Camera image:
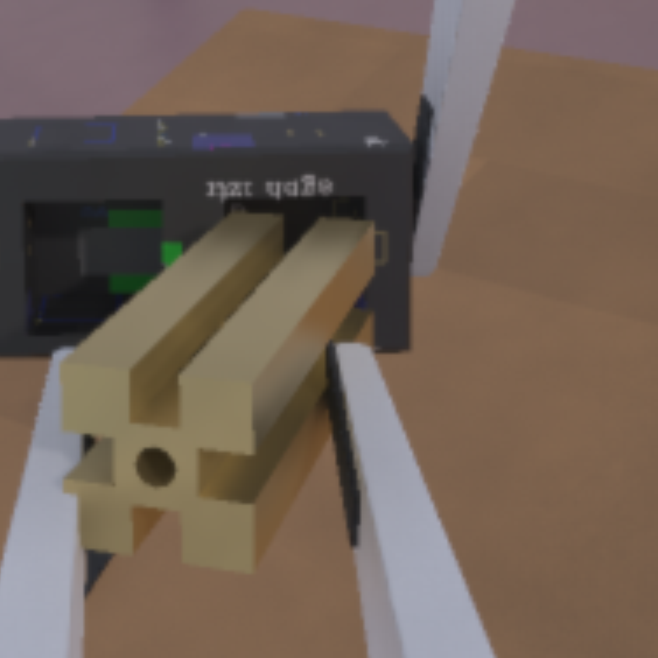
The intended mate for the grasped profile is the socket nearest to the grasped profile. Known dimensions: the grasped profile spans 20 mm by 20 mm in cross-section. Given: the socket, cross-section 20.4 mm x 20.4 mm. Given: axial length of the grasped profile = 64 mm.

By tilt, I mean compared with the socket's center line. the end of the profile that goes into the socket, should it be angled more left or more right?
left
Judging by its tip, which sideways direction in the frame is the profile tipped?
Right
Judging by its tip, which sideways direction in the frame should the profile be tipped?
Left
